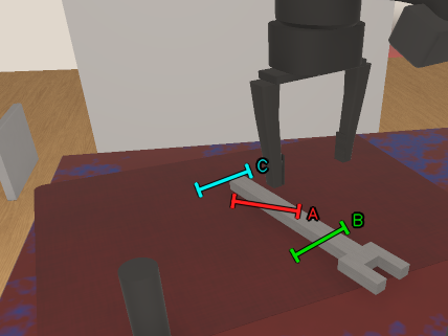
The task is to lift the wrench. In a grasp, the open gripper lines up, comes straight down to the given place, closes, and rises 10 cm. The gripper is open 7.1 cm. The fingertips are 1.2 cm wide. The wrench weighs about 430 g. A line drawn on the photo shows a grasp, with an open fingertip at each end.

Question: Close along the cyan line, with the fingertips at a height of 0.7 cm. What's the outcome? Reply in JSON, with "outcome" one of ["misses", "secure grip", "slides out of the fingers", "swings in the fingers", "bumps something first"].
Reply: {"outcome": "misses"}
